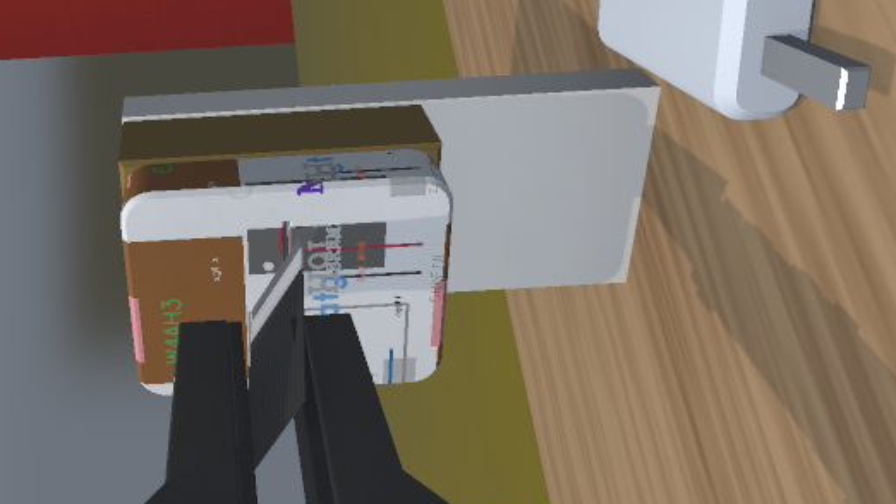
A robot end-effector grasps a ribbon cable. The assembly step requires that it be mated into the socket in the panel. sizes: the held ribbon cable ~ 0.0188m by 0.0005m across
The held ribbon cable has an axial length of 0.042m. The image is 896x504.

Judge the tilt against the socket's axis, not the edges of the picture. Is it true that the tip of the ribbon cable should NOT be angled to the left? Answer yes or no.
no

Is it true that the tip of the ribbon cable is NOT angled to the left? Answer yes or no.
yes

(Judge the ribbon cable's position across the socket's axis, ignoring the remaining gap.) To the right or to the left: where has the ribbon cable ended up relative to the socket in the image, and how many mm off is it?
To the left, 2.2 mm

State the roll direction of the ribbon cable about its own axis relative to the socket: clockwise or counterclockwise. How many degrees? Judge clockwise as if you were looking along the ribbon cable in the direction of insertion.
30° clockwise

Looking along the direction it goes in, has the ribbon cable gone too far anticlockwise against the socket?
No

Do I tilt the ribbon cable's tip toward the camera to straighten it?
Yes.

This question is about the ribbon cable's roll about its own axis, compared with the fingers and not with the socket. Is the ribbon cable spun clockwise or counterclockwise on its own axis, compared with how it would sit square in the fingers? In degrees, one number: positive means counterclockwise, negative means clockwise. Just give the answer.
-30
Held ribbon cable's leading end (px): (277, 273)
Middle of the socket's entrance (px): (287, 264)
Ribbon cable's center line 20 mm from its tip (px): (275, 342)
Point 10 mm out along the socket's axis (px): (294, 299)
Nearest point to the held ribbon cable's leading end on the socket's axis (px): (289, 272)
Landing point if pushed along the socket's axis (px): (276, 265)
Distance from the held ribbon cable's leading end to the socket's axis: 2.2 mm
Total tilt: 9°
